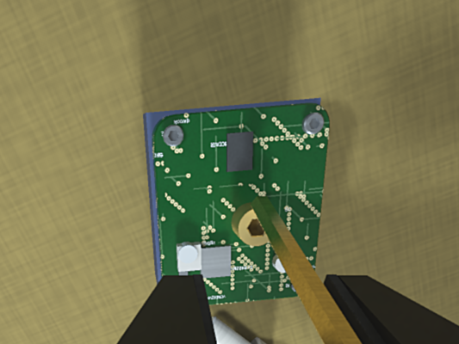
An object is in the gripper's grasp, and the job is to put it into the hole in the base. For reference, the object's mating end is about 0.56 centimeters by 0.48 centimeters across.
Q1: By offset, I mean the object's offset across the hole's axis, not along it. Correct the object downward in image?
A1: Yes
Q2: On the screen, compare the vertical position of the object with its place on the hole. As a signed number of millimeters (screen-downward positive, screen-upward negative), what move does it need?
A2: +7.1 mm
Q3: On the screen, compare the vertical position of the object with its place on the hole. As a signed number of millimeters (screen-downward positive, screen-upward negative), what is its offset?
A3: -7.1 mm
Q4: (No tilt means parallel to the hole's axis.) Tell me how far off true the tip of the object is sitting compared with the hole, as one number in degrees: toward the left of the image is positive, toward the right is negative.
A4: -2°
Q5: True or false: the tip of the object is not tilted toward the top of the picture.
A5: False
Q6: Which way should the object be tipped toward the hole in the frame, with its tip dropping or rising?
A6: dropping
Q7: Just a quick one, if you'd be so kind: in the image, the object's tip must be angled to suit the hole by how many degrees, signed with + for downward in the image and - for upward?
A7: +14°
